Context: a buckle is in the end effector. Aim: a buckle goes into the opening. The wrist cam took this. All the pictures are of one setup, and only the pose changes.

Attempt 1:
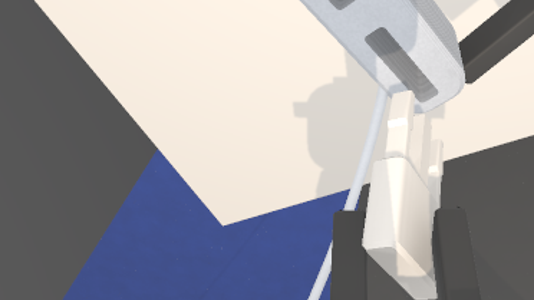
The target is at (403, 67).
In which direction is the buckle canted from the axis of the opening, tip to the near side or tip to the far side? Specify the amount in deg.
near side, 10.1 degrees
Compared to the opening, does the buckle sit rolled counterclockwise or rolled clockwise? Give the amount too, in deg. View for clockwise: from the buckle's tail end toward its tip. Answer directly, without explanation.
clockwise, 12.0 degrees
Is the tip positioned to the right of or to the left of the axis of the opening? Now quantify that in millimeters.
right, 2.8 mm
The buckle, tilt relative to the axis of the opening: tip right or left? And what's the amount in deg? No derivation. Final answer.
right, 8.9 degrees

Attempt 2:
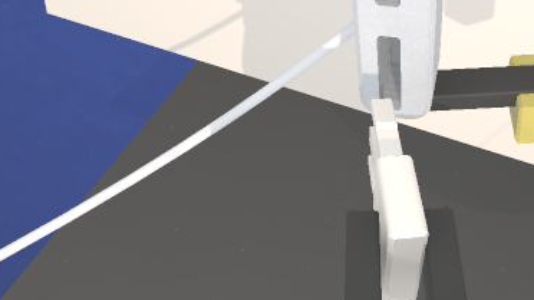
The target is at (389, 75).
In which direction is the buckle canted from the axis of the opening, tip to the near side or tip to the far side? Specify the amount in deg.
far side, 5.2 degrees
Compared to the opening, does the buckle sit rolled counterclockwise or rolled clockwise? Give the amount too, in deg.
clockwise, 4.7 degrees
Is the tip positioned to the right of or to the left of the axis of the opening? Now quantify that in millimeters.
right, 1.0 mm
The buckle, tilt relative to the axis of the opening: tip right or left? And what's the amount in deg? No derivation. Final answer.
left, 16.7 degrees

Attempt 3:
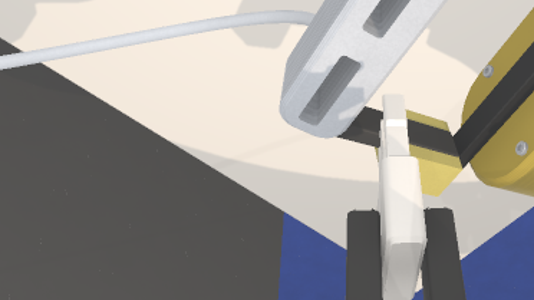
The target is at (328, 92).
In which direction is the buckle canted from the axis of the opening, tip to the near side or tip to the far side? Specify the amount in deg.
near side, 7.2 degrees
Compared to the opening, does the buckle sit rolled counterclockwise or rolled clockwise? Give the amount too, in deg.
counterclockwise, 29.3 degrees
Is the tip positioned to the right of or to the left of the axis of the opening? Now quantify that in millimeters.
right, 16.8 mm
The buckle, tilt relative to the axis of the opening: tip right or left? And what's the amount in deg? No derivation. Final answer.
left, 1.3 degrees
